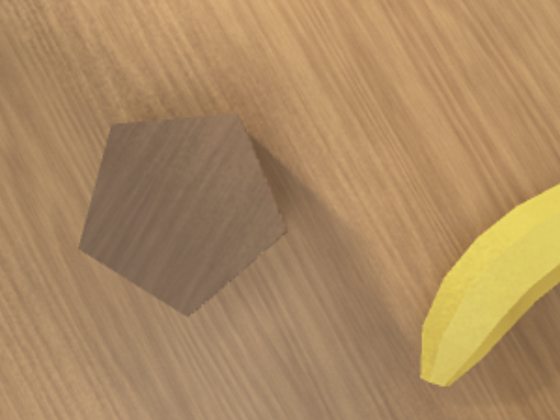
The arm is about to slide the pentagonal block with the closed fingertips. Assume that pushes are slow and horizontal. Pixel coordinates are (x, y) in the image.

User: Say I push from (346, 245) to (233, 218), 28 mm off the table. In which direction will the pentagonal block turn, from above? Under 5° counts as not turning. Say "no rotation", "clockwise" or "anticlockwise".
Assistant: no rotation
